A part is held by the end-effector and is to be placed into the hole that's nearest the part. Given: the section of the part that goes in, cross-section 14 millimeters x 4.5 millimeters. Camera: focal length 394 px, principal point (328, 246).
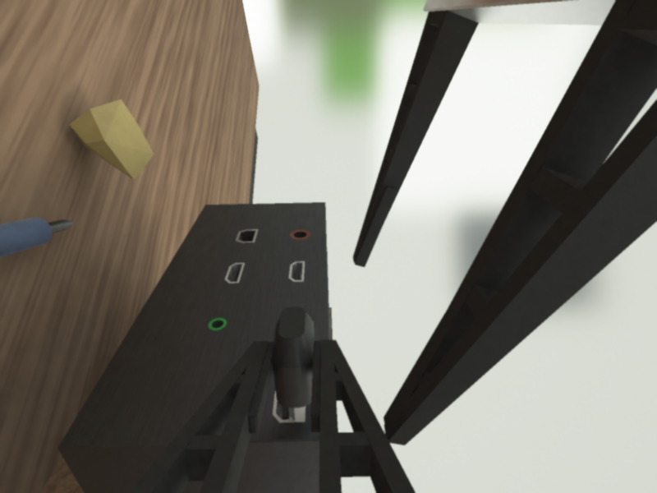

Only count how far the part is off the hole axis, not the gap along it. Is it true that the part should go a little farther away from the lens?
Yes
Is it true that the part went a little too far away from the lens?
No
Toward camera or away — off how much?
4.4 mm toward the camera.
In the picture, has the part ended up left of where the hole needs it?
No
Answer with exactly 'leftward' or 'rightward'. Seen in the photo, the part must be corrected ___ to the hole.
leftward
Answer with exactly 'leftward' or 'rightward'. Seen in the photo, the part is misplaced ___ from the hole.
rightward
